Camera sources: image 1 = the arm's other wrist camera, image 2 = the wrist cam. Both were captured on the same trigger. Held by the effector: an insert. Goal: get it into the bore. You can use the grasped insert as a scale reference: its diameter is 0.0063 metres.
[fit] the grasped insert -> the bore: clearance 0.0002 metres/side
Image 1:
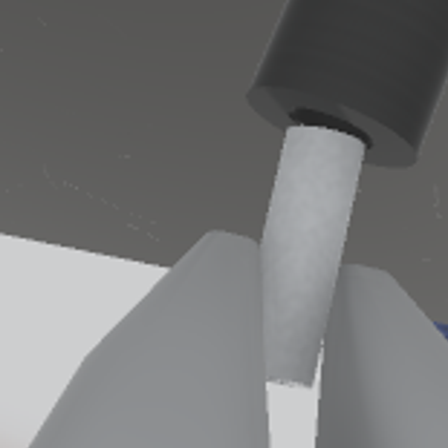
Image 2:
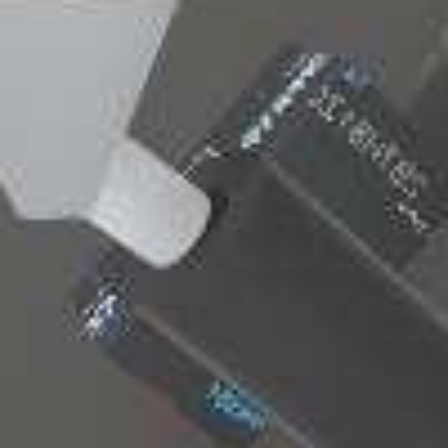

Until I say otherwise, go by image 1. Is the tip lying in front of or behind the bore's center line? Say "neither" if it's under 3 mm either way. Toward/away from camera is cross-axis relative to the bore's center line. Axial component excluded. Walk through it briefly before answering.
Image 1: tip at [326, 138], bore at [331, 128]
Image 2: tip at [178, 229], bore at [193, 226]
Let g be the gap along the axis, d the offset away from image 1's camera, and s the offset to the right in image 1
s ≈ -0.1 mm
In image 1 it looks 0.9 mm out along the axis: 0.96 g + 0.27 d = 0.9
In image 2 it looks 0.8 mm across the axis (down is positive): 0.96 d + 0.27 s = 0.8
Solving: g = 0.7 mm, d = 0.9 mm
Answer: neither

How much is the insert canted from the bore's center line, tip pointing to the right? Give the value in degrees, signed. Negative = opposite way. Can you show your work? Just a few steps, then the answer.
Tip at [326, 138]
10 mm back along its center line: [298, 260]
If it were straight, that would be at [279, 253]
The difference has a component of 20.1 px to the right
At about 12.89 px/mm, that's 20.1 / 12.89 = 1.6 mm
Its tail end leans asin(1.6 / 10) = 9° that way, so its tip points to the left
Answer: -9

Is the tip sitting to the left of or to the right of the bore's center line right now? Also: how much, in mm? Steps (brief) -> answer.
Tip at [326, 138], bore at [331, 128]
Gap along the axis ≈ 0.6 mm
Pushed straight in, it lands at [329, 131]
Its miss has a component of 1.0 px to the left
Scale that way ≈ 12.69 px/mm
Offset = 1.0 / 12.69 = 0.1 mm
Answer: Left, 0.1 mm
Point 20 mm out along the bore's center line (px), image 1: [236, 364]
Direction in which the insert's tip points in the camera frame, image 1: [0.21, -0.97, 0.14]
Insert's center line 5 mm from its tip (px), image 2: [127, 192]
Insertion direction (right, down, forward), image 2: [0.73, 0.60, 0.33]
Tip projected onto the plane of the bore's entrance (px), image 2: [185, 234]

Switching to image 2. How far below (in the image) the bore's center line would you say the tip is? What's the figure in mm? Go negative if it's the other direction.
0.8

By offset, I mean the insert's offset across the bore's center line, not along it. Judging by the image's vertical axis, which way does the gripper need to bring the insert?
Up

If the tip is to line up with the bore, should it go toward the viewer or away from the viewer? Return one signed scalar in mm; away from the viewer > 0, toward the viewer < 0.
-0.3
